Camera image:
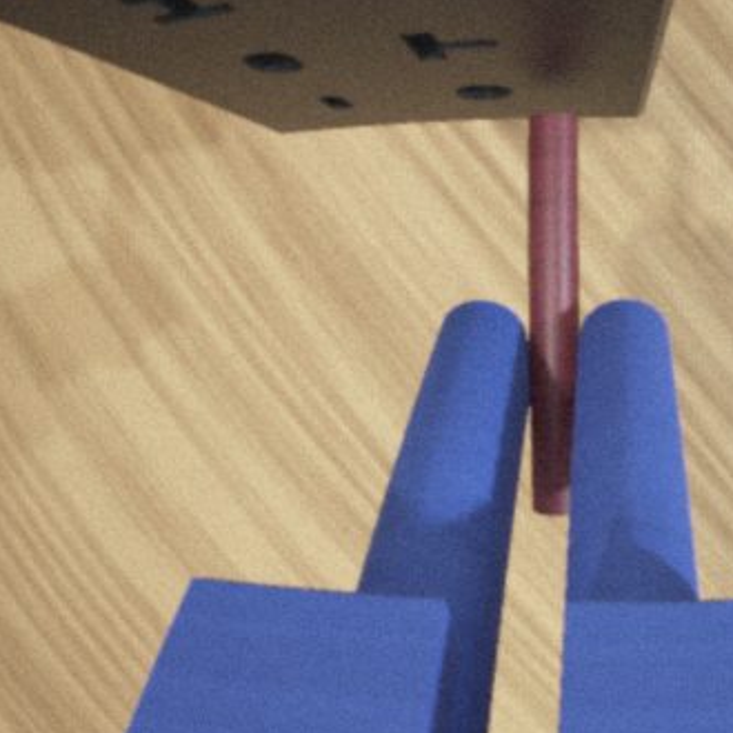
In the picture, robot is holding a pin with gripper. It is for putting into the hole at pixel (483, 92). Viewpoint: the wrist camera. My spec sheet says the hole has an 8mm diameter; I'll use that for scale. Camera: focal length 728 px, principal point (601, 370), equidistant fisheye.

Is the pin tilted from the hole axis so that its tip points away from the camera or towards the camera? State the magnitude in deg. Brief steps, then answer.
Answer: Tip at (553, 118)
50 mm back along its center line: (555, 449)
If it were straight, that would be at (555, 449)
The difference has a component of 0.0 px towards the camera
At about 1.57 px/mm, that's 0.0 / 1.57 = 0.0 mm
Its tail end leans asin(0.0 / 50) = 0° that way
Final answer: 0 deg
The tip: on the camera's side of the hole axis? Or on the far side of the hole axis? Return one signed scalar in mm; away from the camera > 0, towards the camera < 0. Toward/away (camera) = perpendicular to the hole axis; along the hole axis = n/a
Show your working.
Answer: Tip at (553, 118), hole at (483, 92)
Gap along the axis ≈ 3.4 mm
Pushed straight in, it lands at (553, 96)
Its miss has a component of 3.9 px away from the camera
Scale that way ≈ 1.64 px/mm
Offset = 3.9 / 1.64 = 2.4 mm
Final answer: 2.4
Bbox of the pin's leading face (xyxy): [528, 112, 578, 123]
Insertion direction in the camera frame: [0.00, -0.99, -0.13]
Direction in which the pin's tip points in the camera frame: [0.00, -0.99, -0.13]
